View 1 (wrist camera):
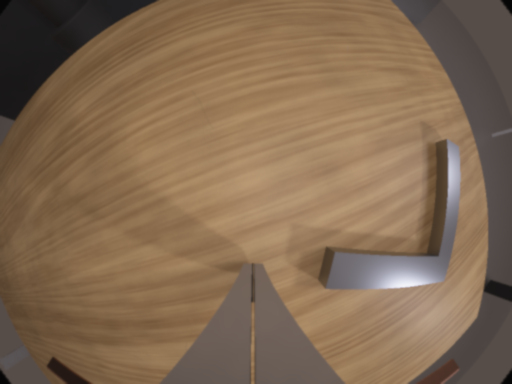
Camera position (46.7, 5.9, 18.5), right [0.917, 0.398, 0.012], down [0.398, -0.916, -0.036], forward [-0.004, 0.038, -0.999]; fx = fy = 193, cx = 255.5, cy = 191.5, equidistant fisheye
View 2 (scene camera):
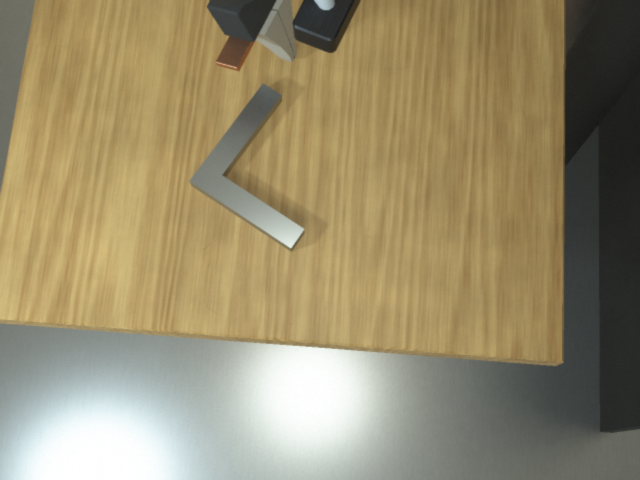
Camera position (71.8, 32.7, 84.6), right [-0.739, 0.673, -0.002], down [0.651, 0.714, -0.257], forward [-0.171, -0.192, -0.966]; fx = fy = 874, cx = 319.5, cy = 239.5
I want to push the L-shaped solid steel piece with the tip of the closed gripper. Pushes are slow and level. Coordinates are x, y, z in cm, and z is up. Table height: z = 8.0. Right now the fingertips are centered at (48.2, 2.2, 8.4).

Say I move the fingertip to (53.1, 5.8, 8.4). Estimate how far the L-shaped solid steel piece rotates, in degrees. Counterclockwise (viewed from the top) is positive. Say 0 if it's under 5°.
0
